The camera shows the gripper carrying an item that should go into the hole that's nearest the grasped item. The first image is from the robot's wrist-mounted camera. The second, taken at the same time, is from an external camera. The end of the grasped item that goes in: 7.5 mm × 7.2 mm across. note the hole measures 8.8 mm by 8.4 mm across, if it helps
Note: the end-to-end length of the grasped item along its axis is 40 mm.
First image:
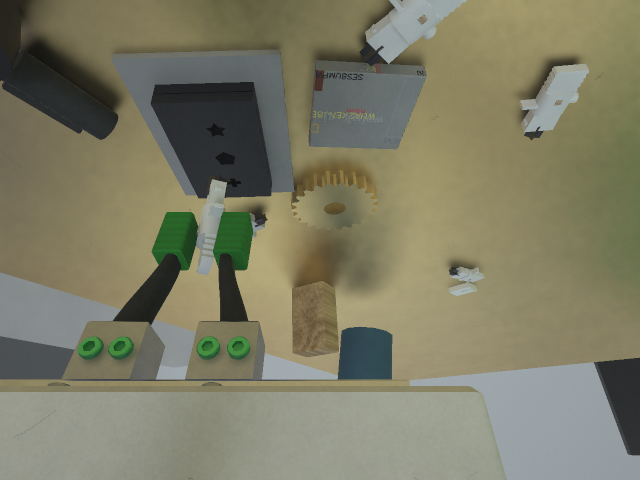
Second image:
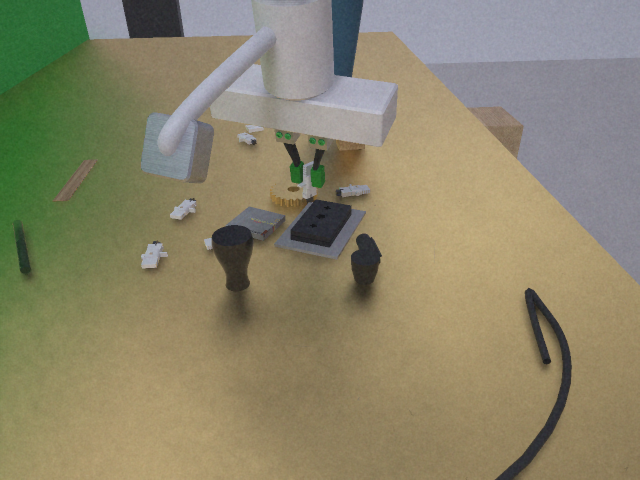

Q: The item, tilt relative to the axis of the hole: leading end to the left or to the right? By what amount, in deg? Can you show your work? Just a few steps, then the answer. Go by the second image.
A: Leading end at [309, 201]
30 mm back along its center line: [309, 173]
If it were straight, that would be at [308, 172]
The difference has a component of 0.8 px to the right
At about 1.07 px/mm, that's 0.8 / 1.07 = 0.7 mm
Its back end leans asin(0.7 / 30) = 1° that way, so its leading end points to the left
So: 1° left
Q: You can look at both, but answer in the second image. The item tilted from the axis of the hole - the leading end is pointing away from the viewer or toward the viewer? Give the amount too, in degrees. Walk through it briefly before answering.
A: If it were straight, the item would be seen about 62° from end-on
It's seen about 60° from end-on
Its back end leans 62 - 60 = 2° toward the viewer, so its leading end points away from the viewer
So: 2° away
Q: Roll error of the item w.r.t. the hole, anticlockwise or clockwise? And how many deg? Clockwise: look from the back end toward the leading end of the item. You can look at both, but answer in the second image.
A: 23° clockwise
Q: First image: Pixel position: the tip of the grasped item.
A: [218, 179]
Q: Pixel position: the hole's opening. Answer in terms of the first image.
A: [216, 130]
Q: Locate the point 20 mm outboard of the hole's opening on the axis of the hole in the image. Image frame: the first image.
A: [212, 166]
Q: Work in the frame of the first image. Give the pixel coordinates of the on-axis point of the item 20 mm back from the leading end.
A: [212, 220]
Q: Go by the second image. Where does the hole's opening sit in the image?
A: [313, 225]
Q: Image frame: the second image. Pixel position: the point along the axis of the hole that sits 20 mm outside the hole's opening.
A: [313, 208]
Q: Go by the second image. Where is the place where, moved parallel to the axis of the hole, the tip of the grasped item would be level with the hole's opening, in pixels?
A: [310, 225]
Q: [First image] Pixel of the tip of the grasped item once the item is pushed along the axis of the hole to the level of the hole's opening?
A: [223, 128]
